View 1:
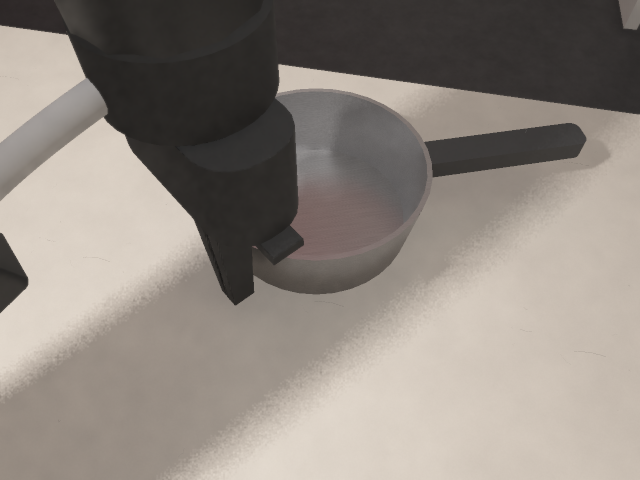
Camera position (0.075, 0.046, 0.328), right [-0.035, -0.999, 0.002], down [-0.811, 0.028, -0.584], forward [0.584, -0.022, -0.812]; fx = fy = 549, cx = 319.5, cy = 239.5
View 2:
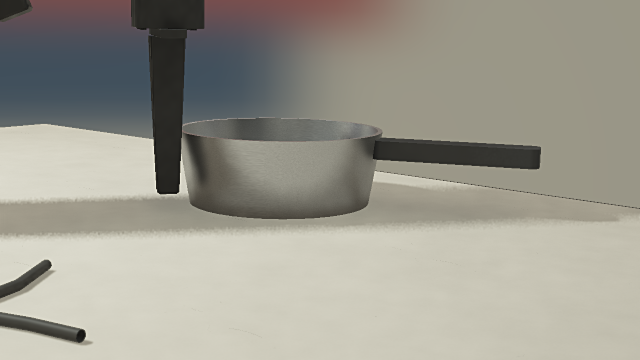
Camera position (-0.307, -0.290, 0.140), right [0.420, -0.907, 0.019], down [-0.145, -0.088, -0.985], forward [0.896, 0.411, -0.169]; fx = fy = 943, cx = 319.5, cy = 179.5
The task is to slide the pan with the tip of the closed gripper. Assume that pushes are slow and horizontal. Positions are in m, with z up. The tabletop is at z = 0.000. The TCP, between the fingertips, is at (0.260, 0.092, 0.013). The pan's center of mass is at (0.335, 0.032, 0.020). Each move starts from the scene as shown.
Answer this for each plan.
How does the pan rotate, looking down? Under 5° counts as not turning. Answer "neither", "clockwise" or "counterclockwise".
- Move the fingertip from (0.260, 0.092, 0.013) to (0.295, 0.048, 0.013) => counterclockwise
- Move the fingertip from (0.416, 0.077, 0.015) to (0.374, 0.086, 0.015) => counterclockwise
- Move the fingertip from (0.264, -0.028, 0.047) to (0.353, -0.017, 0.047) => counterclockwise
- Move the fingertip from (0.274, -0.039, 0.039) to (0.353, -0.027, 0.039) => counterclockwise
